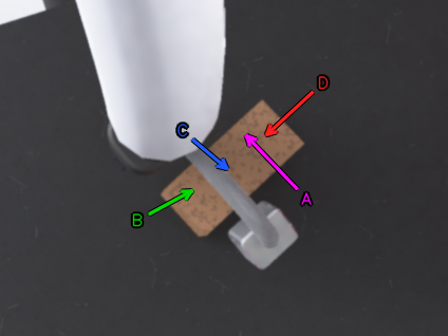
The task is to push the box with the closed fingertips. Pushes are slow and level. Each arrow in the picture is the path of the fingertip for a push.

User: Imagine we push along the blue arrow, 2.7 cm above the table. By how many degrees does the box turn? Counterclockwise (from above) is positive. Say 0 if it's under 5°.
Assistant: 0
